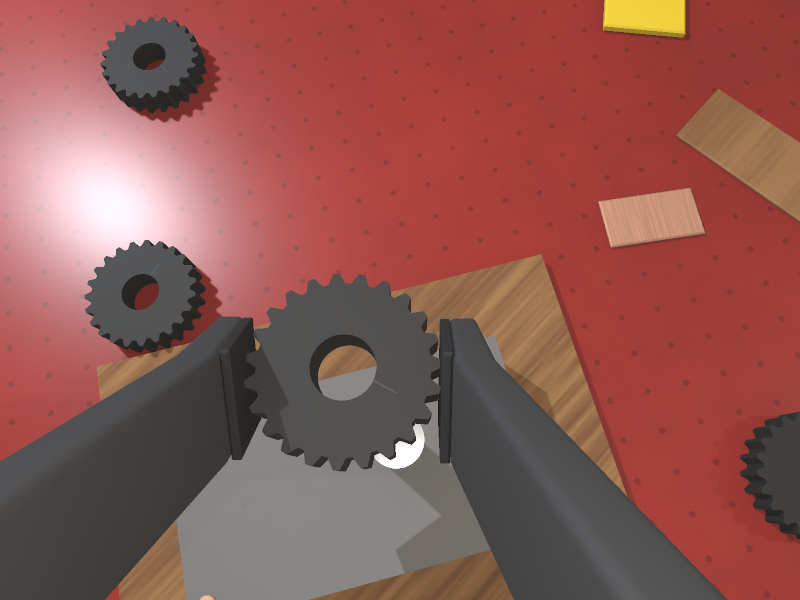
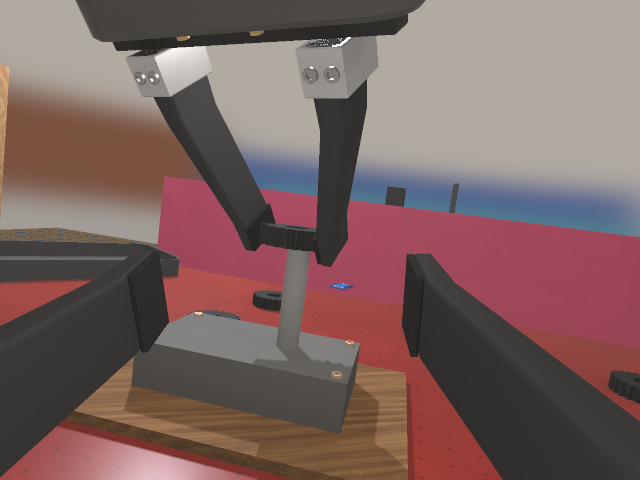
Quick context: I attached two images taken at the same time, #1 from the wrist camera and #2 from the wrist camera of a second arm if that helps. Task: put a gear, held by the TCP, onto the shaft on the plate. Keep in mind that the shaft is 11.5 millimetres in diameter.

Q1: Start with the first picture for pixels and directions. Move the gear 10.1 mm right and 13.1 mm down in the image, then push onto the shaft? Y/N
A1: Yes. It's already straight, so go ahead.
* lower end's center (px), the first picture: (348, 375)
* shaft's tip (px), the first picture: (396, 439)
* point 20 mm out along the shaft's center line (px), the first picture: (391, 430)
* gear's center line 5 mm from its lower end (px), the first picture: (345, 371)
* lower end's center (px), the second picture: (294, 245)
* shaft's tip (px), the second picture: (299, 250)
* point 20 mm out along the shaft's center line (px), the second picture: (304, 210)
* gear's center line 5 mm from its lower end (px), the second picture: (295, 236)
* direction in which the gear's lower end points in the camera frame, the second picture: [-0.13, 0.99, 0.09]
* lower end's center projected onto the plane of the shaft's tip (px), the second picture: (294, 246)
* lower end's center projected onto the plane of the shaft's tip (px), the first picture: (348, 376)
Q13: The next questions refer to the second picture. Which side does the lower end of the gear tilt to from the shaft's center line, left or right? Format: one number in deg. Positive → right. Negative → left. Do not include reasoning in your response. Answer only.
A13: 0
